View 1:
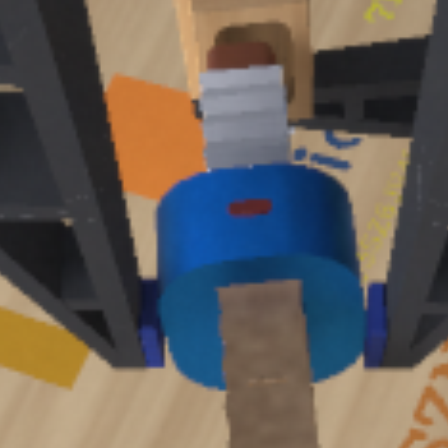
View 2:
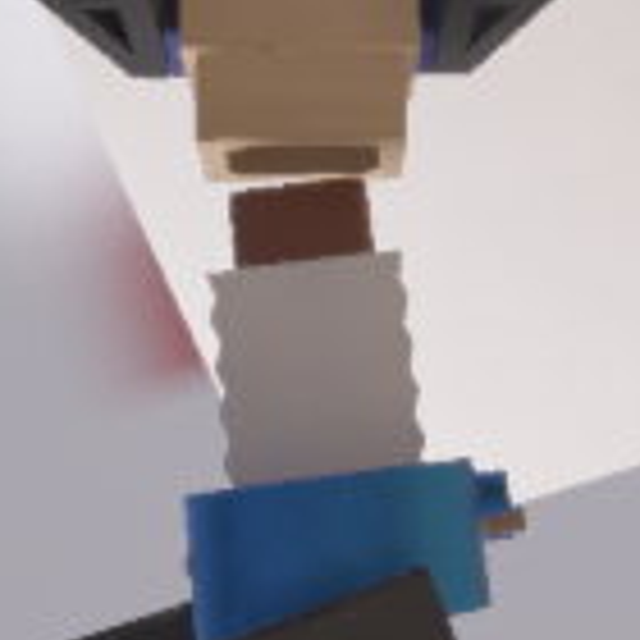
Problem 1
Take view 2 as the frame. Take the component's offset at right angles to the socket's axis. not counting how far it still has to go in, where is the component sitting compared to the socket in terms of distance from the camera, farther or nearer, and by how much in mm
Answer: farther, 2.0 mm
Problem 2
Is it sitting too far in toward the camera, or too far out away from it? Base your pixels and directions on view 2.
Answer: Too far out away from it
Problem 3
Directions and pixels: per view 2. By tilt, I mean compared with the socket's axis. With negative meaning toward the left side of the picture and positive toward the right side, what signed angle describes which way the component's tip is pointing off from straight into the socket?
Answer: -5°
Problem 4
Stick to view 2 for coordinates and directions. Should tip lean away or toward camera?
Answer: away
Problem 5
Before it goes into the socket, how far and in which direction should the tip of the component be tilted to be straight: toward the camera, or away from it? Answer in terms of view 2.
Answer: 4° away from the camera
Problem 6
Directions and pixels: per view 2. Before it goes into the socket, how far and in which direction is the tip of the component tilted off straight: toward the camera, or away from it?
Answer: 4° toward the camera
